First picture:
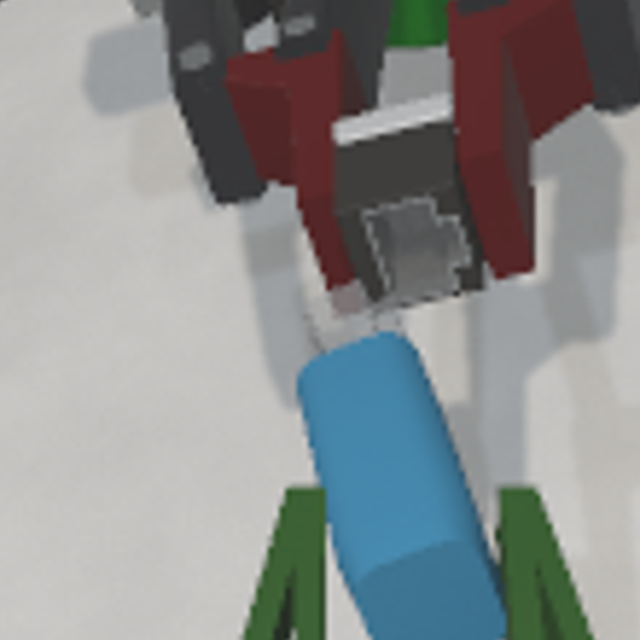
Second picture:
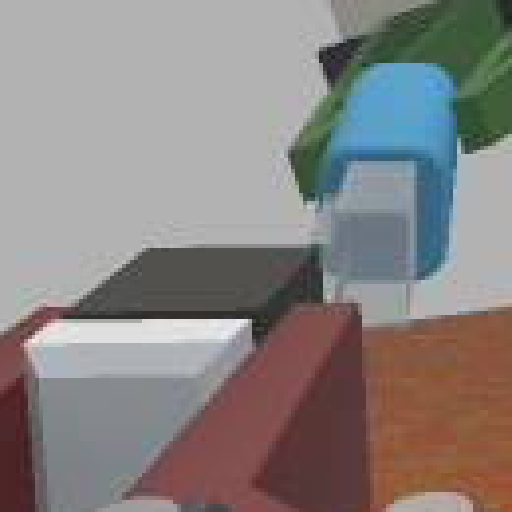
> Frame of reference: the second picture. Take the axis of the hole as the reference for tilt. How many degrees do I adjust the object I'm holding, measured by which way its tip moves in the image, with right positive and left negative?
-9°
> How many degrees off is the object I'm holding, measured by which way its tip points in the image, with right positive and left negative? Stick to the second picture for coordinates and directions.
9°
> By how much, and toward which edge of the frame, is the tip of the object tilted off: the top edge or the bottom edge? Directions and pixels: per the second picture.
4° toward the bottom edge
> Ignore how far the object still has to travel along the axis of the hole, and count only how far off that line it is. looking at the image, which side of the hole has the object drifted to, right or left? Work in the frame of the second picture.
right
